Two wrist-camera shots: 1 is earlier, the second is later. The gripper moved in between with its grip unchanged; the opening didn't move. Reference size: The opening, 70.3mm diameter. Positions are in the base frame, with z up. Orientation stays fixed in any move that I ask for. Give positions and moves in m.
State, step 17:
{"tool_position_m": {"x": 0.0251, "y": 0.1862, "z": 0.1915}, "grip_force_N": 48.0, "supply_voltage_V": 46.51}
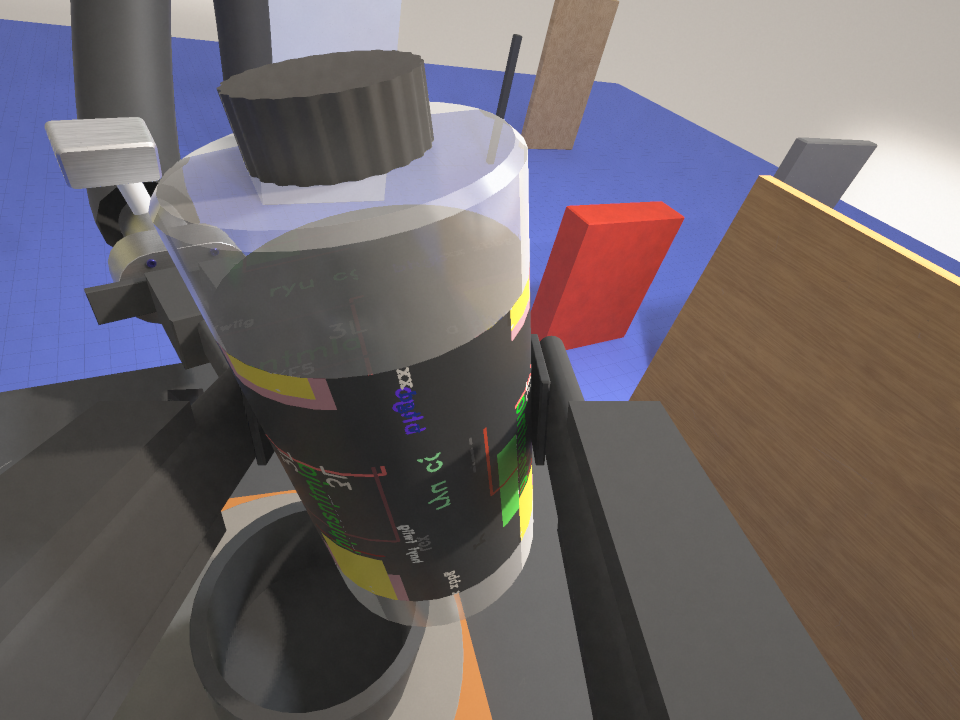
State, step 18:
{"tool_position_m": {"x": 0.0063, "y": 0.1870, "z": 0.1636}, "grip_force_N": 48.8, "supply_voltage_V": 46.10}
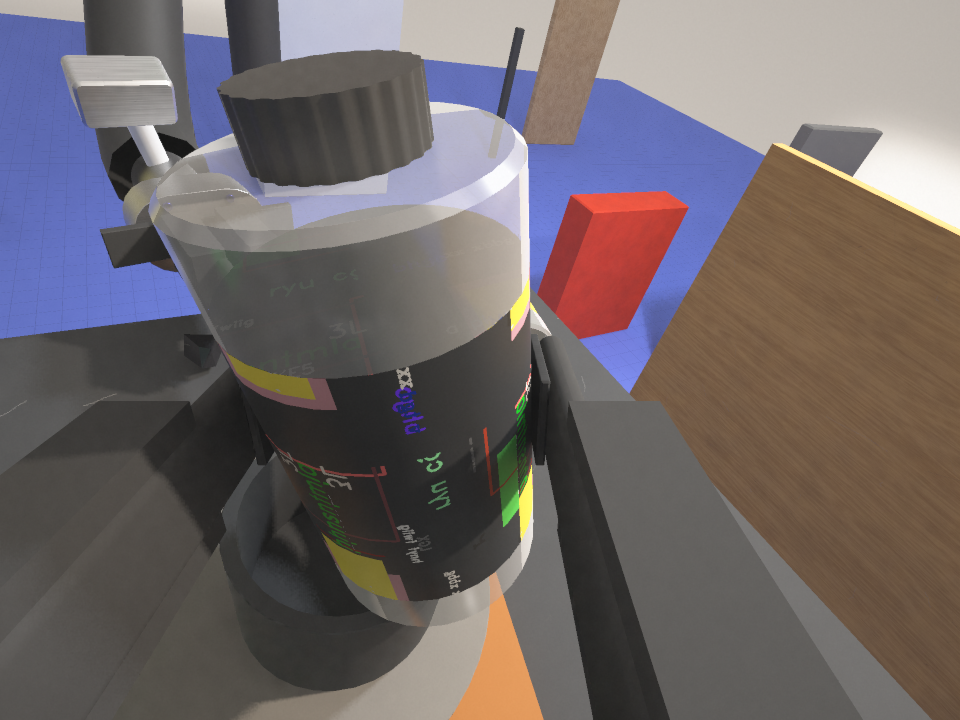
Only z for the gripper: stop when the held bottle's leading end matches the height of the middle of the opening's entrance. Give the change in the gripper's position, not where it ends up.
{"x": 0.0000, "y": 0.0000, "z": -0.0112}
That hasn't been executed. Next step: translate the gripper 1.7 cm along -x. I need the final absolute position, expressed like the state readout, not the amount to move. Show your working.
Now at {"x": 0.0063, "y": 0.1870, "z": 0.1636}
Move by {"x": -0.0170, "y": 0.0000, "z": 0.0000}
x: 0.0063 - 0.0170 = -0.0107
y: 0.1870 + 0.0000 = 0.1870
z: 0.1636 + 0.0000 = 0.1636
=> {"x": -0.0107, "y": 0.1870, "z": 0.1636}
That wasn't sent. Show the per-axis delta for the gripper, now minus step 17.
{"x": -0.0188, "y": 0.0008, "z": -0.0279}
